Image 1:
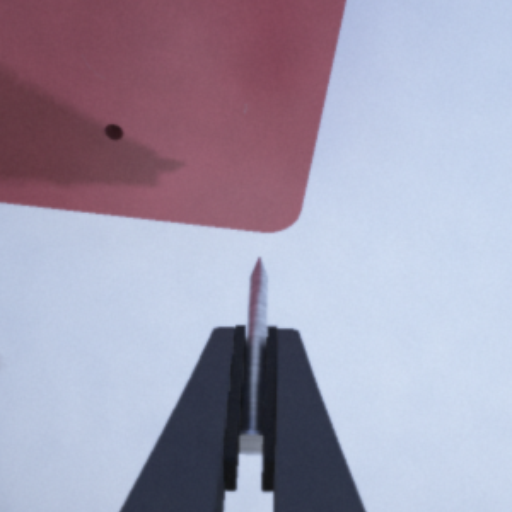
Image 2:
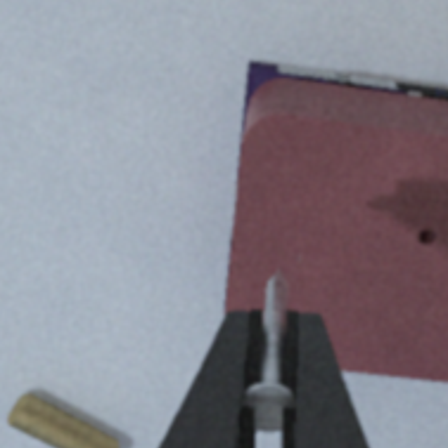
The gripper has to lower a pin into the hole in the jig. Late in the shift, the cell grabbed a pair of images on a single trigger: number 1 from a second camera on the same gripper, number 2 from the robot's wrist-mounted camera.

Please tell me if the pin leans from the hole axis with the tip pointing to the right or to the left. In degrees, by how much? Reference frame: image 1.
left, 1°

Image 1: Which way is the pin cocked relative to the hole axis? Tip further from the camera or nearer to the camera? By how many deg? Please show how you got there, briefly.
If it were straight, the pin would be seen about 44° from end-on
It's seen about 49° from end-on
Its back end leans 49 - 44 = 5° further from the camera, so its tip points nearer to the camera
Answer: nearer, 5°

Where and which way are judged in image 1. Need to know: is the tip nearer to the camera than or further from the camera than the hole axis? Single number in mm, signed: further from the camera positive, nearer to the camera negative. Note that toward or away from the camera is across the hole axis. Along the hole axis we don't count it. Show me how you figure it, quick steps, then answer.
Image 1: tip at [259, 257], hole at [114, 132]
Image 2: tip at [278, 271], hole at [426, 237]
Let g be the gap along the axis, d the offset away from image 1's camera, and s the offset to the right in image 1
s ≈ 44.2 mm
In image 1 it looks 16.3 mm out along the axis: 0.59 g + 0.79 d - 0.16 s = 16.3
In image 2 it looks -1.4 mm out along the axis: 0.53 g - 0.71 d - 0.46 s = -1.4
Solving: g = 37.7 mm, d = 1.5 mm
Answer: +1.5

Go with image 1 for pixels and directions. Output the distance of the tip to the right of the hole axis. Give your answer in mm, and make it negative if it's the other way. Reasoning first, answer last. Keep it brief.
Tip at [259, 257], hole at [114, 132]
Gap along the axis ≈ 37.5 mm
Pushed straight in, it lands at [264, 169]
Its miss has a component of 154.8 px to the right
Scale that way ≈ 3.5 px/mm
Offset = 154.8 / 3.5 = 44.2 mm
Answer: +44.2

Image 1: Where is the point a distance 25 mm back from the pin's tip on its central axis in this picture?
[256, 337]

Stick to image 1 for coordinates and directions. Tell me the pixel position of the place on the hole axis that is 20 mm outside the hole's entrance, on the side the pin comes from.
[99, 175]

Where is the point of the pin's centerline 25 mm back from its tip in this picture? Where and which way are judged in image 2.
[274, 327]

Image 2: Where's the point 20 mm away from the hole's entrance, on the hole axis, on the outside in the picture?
[436, 274]

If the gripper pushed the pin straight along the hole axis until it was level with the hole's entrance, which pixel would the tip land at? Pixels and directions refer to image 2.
[283, 199]

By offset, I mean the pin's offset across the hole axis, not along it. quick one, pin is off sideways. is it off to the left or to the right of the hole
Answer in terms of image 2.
to the left

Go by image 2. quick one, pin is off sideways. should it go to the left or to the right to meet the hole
to the right

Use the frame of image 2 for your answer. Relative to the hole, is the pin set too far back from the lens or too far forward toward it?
Too far forward toward the lens, 18.4 mm.

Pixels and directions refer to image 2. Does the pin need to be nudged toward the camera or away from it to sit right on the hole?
Away from it
